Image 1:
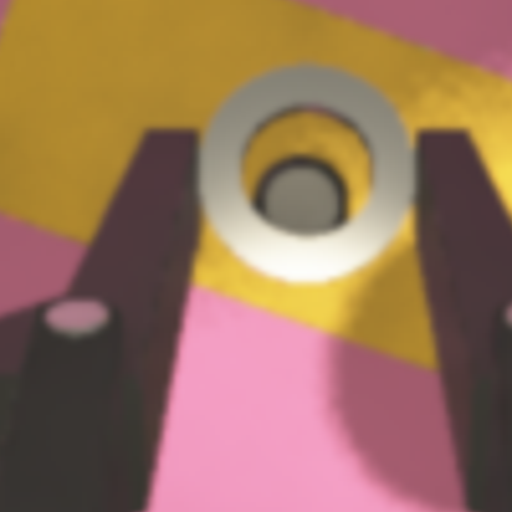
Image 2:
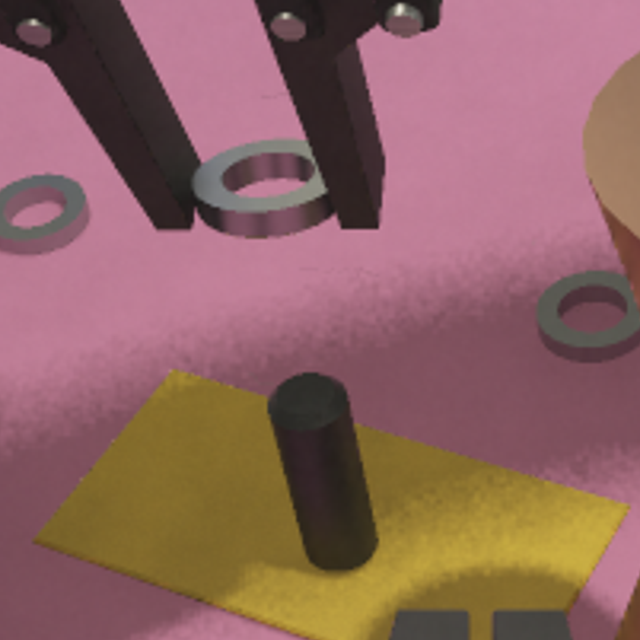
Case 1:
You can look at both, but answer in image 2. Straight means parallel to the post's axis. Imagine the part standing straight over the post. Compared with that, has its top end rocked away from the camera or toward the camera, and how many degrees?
Away from the camera, 9.4 degrees.
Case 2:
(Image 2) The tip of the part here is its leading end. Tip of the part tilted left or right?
Left
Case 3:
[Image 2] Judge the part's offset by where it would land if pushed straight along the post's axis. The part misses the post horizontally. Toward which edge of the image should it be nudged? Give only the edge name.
left
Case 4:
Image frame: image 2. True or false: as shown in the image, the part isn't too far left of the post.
True
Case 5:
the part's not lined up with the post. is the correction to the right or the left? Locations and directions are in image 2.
to the left
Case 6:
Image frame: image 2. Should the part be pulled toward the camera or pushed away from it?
pulled
